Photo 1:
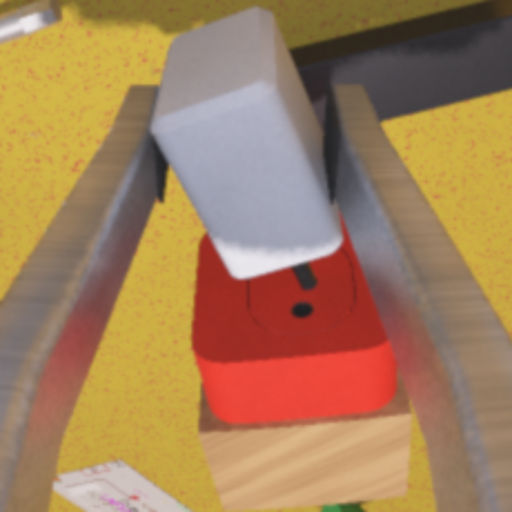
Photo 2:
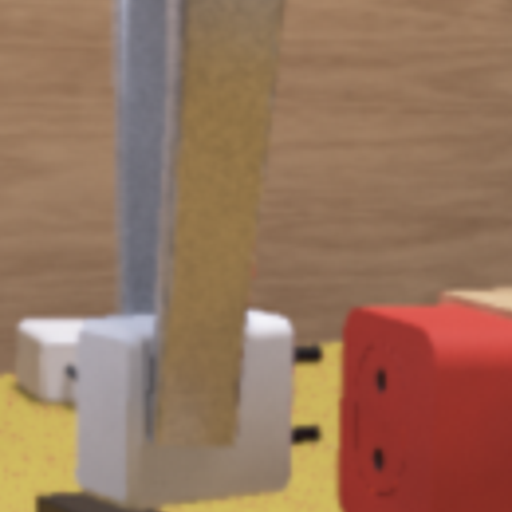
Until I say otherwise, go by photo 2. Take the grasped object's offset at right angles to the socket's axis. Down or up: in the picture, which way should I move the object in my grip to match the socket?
down
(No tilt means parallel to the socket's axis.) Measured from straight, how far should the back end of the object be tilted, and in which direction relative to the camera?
14°, away from the camera
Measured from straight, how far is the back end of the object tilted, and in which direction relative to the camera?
14°, toward the camera
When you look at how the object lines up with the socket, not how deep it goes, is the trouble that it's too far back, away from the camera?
Yes
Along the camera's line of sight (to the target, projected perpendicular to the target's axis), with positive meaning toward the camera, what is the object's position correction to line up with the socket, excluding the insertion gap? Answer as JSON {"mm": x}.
{"mm": 2}
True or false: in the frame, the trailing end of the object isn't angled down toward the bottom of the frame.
False
